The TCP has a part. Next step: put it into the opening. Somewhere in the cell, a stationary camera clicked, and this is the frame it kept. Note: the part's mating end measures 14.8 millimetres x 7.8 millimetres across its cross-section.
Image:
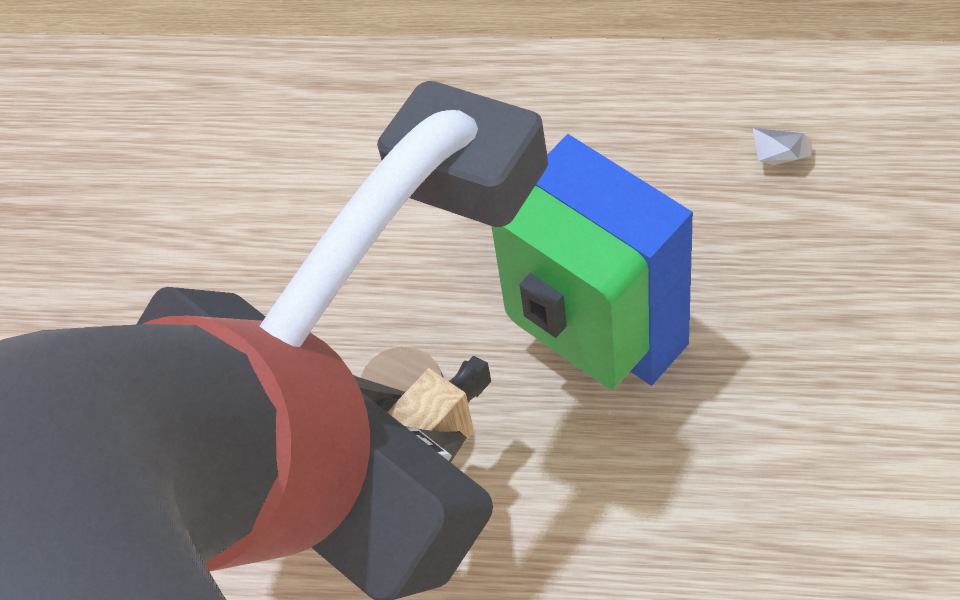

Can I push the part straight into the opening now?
No. Shift the part 1.0 mm to the right and 8.1 mm toward the viewer. Then push it straight in.

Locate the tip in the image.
(482,366)

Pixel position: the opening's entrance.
(537,311)

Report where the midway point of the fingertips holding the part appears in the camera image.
(430,429)

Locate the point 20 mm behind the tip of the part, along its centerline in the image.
(449,402)

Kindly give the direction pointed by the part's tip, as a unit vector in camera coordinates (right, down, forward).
[0.64, -0.68, 0.36]

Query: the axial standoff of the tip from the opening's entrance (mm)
29.4 mm

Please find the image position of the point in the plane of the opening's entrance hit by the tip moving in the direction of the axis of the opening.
(530,315)

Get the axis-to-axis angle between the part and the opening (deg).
2 degrees
